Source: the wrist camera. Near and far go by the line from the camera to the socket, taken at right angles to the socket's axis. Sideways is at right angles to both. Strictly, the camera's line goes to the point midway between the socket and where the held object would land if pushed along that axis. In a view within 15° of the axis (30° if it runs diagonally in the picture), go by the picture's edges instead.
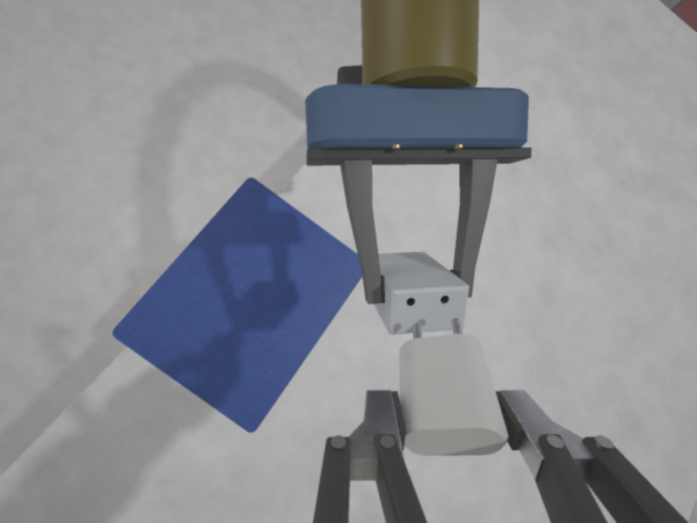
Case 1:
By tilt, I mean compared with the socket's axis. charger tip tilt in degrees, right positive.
21
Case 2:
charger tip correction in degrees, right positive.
-21
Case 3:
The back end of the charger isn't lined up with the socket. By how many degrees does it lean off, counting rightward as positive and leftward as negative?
-21°
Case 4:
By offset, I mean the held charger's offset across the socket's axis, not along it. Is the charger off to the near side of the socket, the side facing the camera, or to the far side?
far
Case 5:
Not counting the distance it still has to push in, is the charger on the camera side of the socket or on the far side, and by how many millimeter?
On the far side, 4.6 mm.
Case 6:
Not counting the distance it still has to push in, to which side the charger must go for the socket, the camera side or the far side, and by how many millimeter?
To the camera side, 4.6 mm.
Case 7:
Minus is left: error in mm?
-4.5 mm
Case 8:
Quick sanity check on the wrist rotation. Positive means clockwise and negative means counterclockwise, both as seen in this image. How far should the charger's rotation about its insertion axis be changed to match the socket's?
17°
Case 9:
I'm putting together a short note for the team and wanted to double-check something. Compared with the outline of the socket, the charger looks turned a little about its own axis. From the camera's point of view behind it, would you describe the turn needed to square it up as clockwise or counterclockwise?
Clockwise
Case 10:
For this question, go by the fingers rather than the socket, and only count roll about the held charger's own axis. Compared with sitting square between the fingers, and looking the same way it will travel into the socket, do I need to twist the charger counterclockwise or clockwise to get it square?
clockwise
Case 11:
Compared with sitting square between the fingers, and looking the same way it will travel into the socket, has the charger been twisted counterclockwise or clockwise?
counterclockwise
